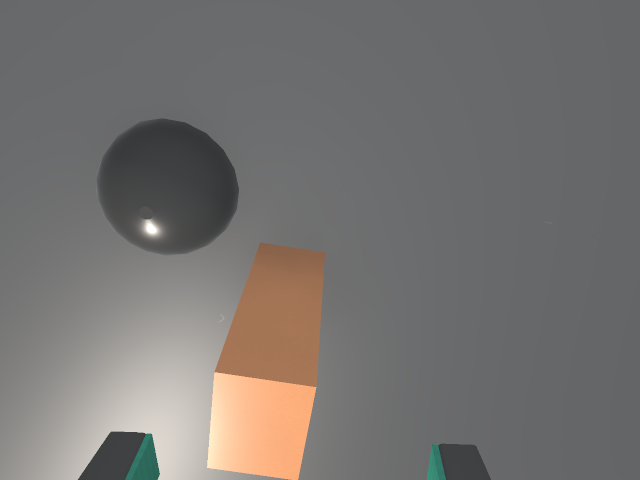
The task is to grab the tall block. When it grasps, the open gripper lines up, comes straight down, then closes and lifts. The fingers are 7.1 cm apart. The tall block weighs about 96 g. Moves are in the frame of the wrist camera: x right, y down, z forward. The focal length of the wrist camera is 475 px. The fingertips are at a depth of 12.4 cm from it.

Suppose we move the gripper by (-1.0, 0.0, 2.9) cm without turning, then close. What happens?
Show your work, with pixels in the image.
Open fingertips: (155, 412) and (375, 420)
Their height above the table: 8.1 cm
Way in: clear.
The fingers overlap it by 0.6 cm from their tips.
Width at the pads: 3.2 cm
Once gripped, the pads press on it about 5° from head-on.
Weight: about 96 g
Center of mass: (276, 342), 0.1 cm horizontally from the middle of where it's gripped
The pads can hold that.
Answer: It's held firmly, and lifts cleanly.

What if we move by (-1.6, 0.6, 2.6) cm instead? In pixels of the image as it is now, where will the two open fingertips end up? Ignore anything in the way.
(135, 435) and (358, 443)

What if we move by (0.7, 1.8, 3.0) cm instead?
(210, 467) and (429, 475)
